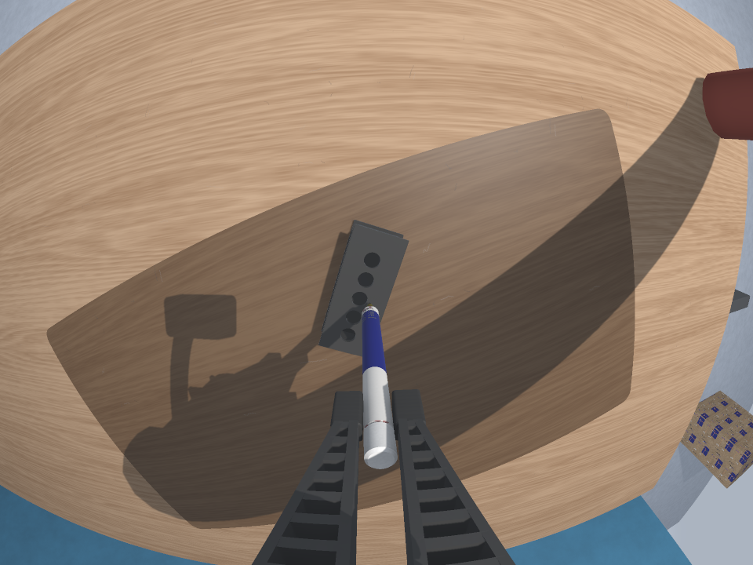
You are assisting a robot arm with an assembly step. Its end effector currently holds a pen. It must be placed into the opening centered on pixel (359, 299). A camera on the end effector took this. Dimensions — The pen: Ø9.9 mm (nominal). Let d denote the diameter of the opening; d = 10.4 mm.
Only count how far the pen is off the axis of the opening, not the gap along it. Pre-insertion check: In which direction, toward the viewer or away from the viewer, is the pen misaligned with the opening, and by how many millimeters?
Away from the viewer, 2.1 mm
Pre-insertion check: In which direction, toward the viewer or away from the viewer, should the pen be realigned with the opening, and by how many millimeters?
Toward the viewer, 2.1 mm
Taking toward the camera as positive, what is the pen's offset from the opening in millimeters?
-2.1 mm
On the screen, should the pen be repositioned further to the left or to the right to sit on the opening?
It should be repositioned further to the left.
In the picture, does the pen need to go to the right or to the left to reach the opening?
It needs to go to the left.
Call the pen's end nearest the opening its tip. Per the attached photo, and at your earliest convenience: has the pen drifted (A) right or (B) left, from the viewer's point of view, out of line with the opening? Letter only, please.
A
